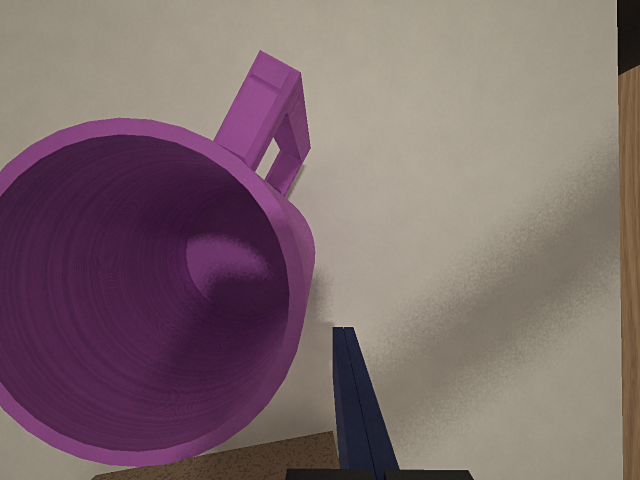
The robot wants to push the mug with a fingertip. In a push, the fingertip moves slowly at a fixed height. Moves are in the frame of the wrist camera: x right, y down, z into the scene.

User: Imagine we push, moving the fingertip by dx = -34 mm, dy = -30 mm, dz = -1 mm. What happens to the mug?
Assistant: It slides along with almost no turn.
